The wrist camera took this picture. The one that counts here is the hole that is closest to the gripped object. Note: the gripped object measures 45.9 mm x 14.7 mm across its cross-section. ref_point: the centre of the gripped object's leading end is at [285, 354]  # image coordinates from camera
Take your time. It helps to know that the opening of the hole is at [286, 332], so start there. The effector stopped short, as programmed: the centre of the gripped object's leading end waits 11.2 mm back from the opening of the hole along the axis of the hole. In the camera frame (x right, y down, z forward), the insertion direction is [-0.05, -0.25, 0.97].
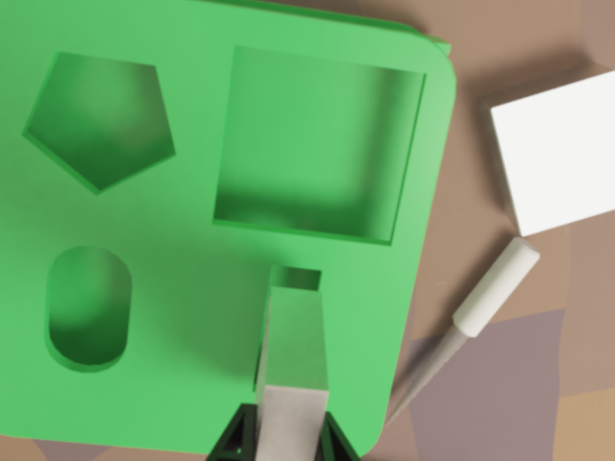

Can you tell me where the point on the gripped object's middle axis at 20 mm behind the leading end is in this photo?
[284, 404]
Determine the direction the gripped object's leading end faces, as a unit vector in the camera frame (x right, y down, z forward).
[-0.05, -0.25, 0.97]
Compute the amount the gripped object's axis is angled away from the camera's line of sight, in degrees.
38.1°
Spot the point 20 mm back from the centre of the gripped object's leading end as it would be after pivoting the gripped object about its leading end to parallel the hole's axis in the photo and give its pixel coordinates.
[284, 404]
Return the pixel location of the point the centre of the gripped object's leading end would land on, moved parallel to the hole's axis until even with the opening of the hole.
[286, 331]
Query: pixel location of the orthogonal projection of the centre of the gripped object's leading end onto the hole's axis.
[285, 356]
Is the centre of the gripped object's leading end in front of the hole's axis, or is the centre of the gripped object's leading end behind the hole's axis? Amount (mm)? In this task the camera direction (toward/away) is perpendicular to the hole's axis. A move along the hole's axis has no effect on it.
In front, 0.6 mm
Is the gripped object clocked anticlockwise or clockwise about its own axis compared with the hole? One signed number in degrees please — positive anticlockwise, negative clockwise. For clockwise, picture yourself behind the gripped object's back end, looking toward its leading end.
0.0
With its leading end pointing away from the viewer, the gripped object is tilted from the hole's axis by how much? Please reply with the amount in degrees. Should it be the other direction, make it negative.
0.0
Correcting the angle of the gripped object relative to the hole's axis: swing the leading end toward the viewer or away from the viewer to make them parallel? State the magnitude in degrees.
0.0°
